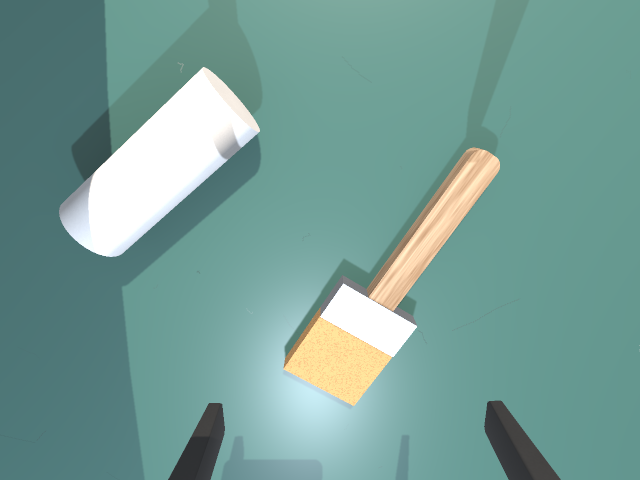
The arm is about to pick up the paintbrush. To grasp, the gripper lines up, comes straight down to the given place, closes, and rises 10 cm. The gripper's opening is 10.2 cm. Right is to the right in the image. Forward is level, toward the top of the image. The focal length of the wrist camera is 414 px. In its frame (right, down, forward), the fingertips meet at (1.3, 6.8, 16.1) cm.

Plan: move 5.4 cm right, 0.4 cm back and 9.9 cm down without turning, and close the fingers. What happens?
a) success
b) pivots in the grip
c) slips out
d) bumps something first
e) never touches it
d

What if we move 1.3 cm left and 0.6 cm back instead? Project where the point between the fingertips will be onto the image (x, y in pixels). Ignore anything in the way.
(321, 428)

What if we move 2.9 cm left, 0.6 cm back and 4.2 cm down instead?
(289, 364)

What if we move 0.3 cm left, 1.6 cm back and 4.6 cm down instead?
(340, 377)
